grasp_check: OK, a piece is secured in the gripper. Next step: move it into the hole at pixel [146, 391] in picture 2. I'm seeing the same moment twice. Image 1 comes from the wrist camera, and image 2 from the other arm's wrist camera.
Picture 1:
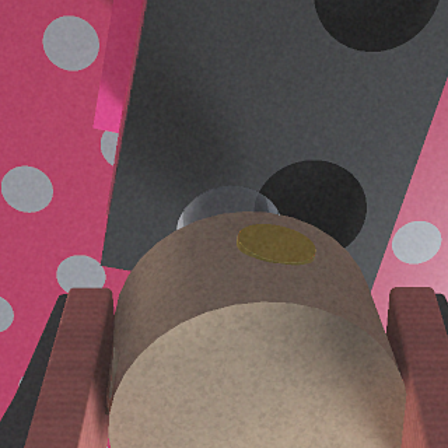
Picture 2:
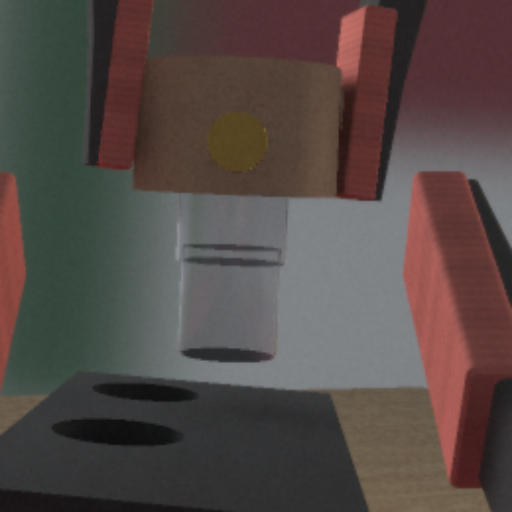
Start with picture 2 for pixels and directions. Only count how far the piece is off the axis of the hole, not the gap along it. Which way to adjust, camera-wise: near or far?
Near.

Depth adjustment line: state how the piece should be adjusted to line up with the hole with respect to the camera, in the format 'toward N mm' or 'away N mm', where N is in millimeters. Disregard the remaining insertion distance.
toward 2.3 mm

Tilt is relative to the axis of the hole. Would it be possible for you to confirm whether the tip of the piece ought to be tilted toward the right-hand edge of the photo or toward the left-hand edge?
It ought to be tilted toward the left-hand edge.

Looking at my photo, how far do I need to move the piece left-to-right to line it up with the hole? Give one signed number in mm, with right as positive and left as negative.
-16.3 mm

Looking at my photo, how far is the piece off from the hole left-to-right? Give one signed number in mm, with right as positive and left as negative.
+16.3 mm

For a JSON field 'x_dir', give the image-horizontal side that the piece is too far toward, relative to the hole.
right

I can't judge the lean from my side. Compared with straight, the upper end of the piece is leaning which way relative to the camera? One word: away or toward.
toward
